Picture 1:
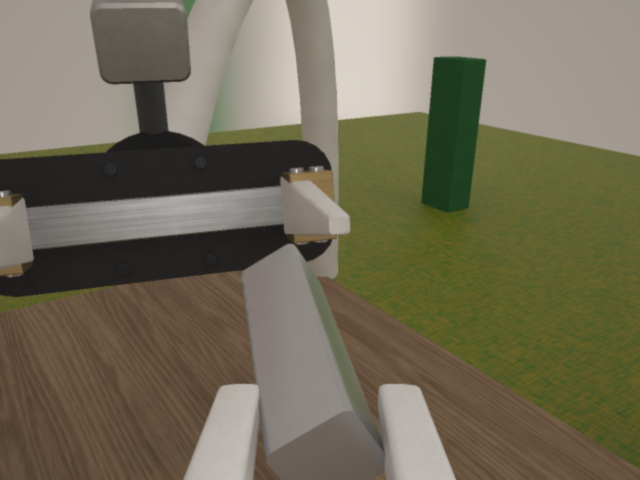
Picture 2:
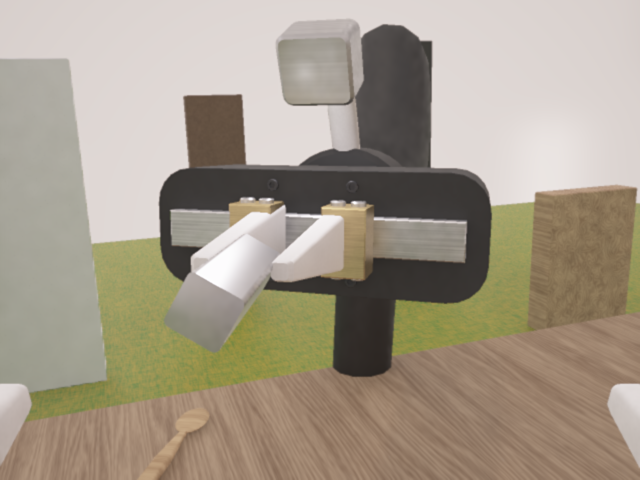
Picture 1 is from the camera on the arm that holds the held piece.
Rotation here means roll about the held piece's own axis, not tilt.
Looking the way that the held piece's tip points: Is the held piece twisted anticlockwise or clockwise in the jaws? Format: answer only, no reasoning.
anticlockwise
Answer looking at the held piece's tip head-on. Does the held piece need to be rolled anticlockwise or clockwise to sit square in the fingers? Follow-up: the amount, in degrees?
anticlockwise, 30°
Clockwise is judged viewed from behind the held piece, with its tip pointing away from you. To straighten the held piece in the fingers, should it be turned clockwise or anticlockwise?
clockwise
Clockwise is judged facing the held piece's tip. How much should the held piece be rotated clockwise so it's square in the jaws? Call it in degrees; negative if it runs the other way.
-30
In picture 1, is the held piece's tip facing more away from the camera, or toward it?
away
